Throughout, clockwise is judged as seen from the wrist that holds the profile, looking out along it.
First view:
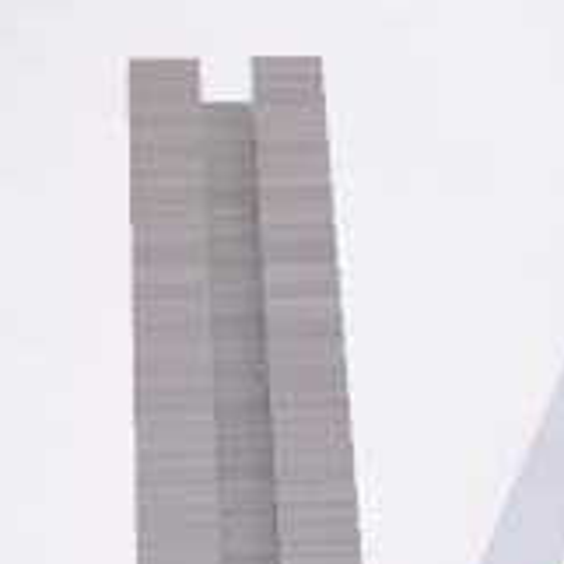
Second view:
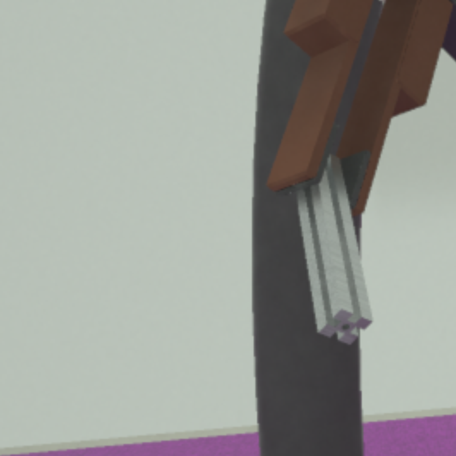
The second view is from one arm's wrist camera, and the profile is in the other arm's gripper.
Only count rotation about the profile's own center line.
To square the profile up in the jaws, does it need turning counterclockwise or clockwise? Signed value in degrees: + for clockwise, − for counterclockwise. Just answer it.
-9
